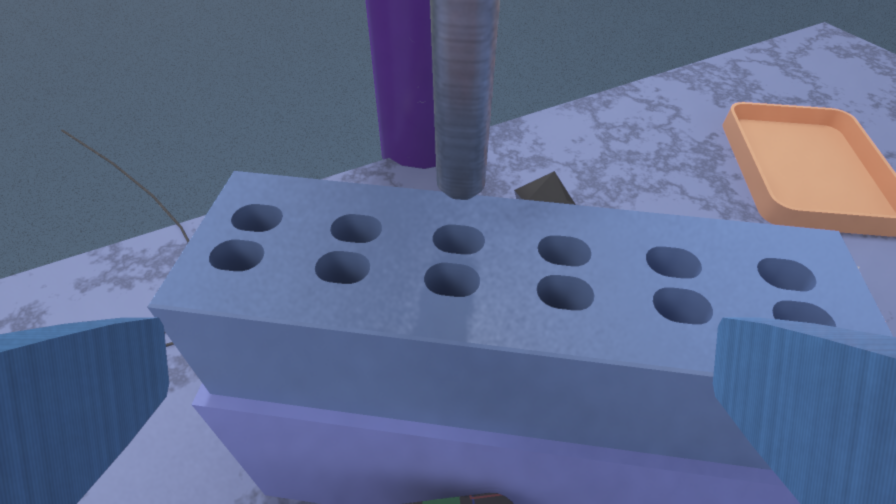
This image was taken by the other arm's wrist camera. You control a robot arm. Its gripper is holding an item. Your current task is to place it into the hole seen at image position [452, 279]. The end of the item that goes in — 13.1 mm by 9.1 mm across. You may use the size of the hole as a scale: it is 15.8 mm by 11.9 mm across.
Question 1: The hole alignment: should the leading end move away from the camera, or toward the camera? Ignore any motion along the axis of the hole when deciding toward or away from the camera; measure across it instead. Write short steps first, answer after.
Leading end at [460, 191], hole at [452, 279]
Gap along the axis ≈ 18.0 mm
Pushed straight in, it lands at [458, 236]
Its miss has a component of 42.8 px away from the camera
Scale that way ≈ 2.59 px/mm
Offset = 42.8 / 2.59 = 16.5 mm
So: Toward
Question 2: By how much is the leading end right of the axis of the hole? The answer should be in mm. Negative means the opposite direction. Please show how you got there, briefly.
Leading end at [460, 191], hole at [452, 279]
Gap along the axis ≈ 18.0 mm
Pushed straight in, it lands at [458, 236]
Its miss has a component of 5.1 px right
Scale that way ≈ 3.43 px/mm
Offset = 5.1 / 3.43 = 1.5 mm
So: +1.5
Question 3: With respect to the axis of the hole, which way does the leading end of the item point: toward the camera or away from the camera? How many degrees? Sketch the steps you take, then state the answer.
If it were straight, the item would be seen about 48° from end-on
It's seen about 40° from end-on
Its upper end leans 48 - 40 = 8° toward the camera, so its leading end points away from the camera
So: Away, 8°
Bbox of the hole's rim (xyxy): [424, 262, 480, 297]
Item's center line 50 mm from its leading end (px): [464, 25]
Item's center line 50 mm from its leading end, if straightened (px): [468, 7]
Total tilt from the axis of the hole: 8°
